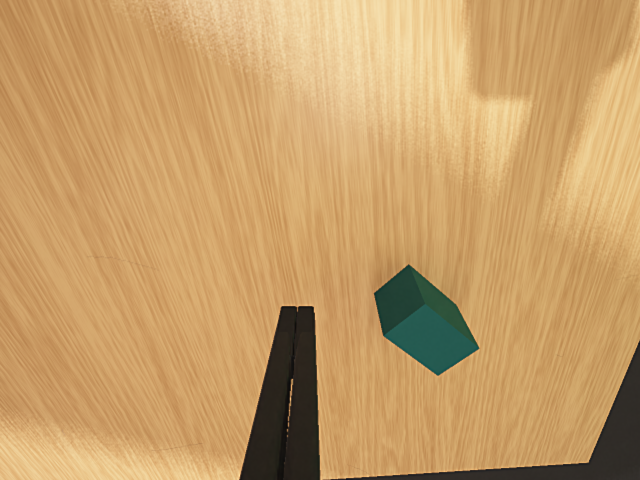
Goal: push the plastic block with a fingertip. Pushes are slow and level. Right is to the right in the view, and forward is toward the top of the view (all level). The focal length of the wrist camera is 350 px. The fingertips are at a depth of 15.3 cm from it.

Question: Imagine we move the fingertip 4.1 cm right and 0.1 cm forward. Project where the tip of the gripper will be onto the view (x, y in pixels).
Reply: (391, 316)

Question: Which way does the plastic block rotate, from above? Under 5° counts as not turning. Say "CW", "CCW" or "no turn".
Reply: CW
